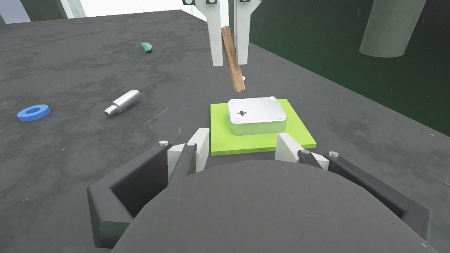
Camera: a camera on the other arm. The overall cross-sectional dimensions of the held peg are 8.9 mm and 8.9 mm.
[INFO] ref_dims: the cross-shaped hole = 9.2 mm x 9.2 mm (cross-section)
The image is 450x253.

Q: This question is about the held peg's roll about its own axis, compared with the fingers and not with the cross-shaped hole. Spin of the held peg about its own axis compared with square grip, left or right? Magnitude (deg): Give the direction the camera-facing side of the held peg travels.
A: Hard to tell from this view: somewhere between 34° left and 13° right. I'd look again from closer, or from another side.

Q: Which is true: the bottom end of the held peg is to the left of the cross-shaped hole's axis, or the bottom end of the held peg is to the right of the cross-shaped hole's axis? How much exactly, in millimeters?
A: left, 2 mm

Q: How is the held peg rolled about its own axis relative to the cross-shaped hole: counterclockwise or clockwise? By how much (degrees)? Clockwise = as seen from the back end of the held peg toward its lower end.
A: Can't tell exactly from this view: somewhere between 32° clockwise and 15° counterclockwise. I'd look again from closer, or from another side.

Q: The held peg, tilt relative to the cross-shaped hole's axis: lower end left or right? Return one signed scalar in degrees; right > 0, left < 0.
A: +13

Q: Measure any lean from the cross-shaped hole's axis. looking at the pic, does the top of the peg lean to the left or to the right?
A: left

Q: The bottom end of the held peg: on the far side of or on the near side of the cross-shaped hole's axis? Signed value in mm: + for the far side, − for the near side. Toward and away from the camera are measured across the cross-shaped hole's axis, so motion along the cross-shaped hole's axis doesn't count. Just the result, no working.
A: 0

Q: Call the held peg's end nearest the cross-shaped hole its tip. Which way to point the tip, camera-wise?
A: Away from the camera.

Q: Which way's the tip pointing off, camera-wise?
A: Toward the camera.

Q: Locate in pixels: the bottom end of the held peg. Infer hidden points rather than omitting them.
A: [240, 90]

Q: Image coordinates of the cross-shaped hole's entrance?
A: [242, 112]

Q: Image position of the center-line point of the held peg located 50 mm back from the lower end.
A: [224, 30]

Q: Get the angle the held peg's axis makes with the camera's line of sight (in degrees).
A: 69°

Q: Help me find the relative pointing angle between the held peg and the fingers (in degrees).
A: 14°

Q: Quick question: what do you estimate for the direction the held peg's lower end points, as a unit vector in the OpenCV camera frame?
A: [0.27, 0.83, 0.49]

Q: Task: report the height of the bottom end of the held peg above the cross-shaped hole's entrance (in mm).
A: 24 mm

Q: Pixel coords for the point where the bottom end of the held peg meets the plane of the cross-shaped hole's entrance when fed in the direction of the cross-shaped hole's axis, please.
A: [240, 113]

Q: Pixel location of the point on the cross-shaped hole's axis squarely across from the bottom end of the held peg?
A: [242, 89]

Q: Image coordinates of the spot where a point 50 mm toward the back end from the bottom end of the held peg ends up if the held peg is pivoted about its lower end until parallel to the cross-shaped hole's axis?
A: [239, 28]
